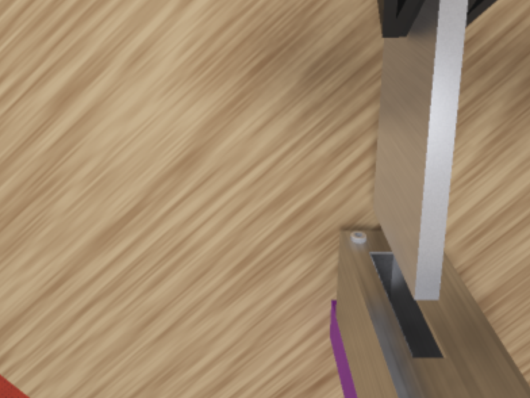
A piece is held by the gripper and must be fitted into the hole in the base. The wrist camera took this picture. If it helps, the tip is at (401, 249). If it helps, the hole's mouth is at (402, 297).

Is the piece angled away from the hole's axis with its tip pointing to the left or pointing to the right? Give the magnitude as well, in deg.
0 deg

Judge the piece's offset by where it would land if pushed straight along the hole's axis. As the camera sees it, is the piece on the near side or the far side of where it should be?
the near side

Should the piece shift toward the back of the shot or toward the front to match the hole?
Toward the back

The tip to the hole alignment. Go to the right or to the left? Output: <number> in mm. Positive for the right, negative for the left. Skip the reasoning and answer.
+1

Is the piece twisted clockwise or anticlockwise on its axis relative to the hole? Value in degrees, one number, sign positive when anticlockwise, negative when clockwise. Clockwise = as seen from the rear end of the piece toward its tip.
-1
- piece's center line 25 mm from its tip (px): (407, 168)
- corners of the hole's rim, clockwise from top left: (370, 252), (393, 252), (444, 356), (414, 356)
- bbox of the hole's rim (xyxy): [370, 252, 444, 356]
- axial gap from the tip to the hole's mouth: 17 mm
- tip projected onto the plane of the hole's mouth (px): (397, 301)
